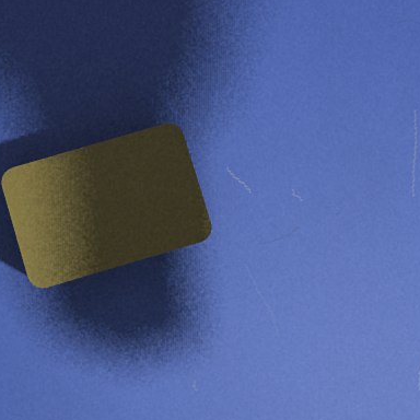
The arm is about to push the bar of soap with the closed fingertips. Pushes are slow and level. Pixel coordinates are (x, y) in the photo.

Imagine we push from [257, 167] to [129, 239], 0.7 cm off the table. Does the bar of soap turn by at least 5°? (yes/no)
yes
